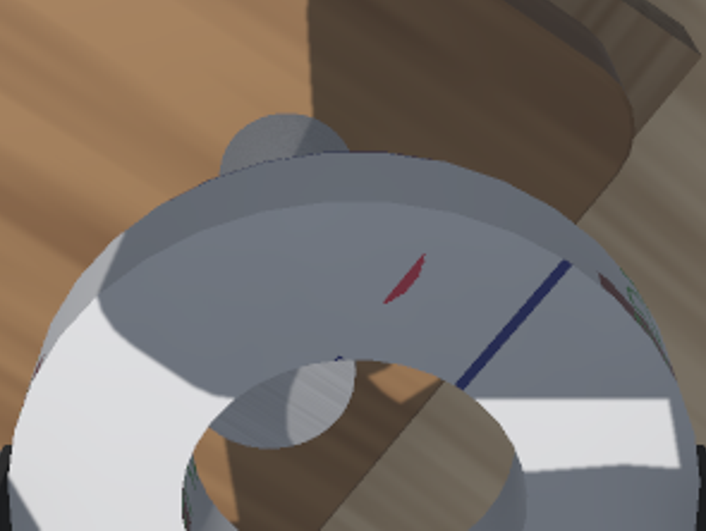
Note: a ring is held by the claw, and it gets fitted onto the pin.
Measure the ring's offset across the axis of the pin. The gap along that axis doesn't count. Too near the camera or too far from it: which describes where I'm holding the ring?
Too near the camera.
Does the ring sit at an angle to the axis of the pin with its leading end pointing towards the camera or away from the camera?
towards
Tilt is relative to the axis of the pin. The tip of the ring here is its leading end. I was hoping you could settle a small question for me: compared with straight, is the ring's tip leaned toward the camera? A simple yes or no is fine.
Yes
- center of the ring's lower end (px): (353, 439)
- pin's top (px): (268, 373)
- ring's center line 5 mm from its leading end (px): (354, 486)
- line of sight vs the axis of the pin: 32.6°
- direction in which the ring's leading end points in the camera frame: [-0.01, -0.34, 0.94]
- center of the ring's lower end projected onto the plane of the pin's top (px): (353, 268)
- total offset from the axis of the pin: 12.9 mm
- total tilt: 2.7°
